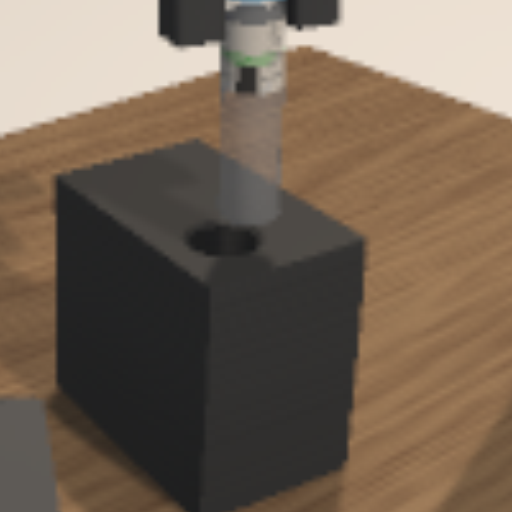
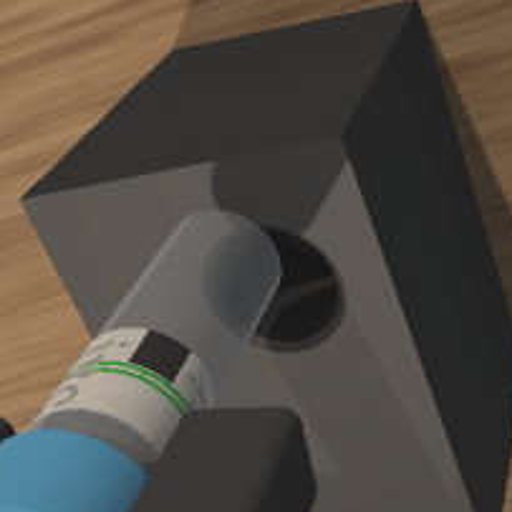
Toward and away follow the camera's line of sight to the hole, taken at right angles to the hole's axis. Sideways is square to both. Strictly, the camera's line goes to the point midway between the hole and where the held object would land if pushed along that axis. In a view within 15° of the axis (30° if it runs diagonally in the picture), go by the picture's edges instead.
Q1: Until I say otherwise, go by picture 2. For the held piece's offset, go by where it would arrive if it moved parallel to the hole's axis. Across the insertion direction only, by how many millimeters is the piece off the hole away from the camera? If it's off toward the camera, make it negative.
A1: -6 mm
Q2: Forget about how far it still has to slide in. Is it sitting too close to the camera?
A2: Yes
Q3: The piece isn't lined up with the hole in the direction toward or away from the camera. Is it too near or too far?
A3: Too near
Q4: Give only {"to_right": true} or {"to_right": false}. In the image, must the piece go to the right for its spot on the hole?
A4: {"to_right": true}
